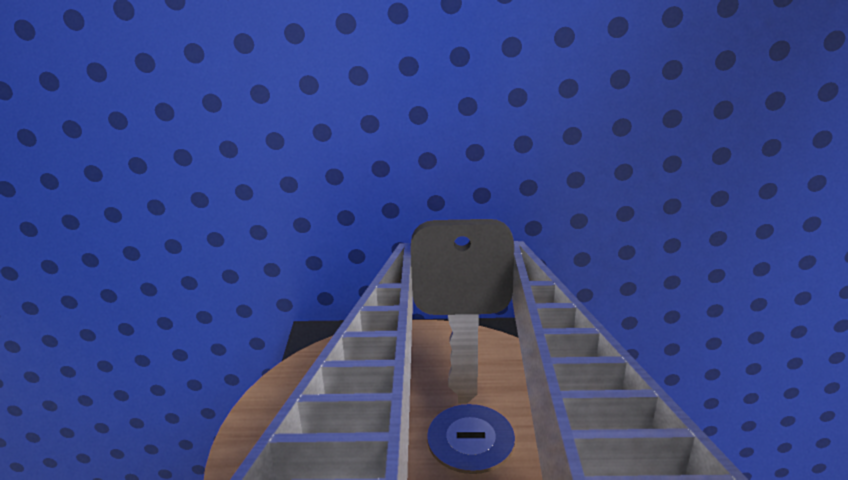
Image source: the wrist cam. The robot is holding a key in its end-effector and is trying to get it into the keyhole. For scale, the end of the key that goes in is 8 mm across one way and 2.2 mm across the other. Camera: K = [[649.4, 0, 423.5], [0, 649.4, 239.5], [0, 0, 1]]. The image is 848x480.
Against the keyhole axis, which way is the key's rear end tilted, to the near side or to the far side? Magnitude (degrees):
4° to the far side

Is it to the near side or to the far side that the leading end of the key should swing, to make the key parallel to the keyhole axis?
Far side

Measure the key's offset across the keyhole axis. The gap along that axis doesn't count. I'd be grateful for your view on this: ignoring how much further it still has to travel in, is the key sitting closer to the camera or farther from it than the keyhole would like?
closer

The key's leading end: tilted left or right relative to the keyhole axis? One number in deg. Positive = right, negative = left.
0

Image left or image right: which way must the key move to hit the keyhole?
Image right

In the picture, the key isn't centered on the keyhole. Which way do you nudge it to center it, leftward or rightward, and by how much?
Rightward, 2 mm

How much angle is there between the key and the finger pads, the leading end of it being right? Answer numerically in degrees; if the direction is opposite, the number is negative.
0

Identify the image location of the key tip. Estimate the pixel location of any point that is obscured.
(462, 400)

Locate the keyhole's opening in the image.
(470, 435)

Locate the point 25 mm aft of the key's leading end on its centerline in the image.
(462, 323)

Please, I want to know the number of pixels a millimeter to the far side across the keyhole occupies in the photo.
2.7

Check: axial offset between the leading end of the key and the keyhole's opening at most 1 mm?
No

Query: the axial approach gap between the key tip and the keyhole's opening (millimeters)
14

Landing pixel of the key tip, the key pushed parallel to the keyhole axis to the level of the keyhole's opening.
(462, 438)
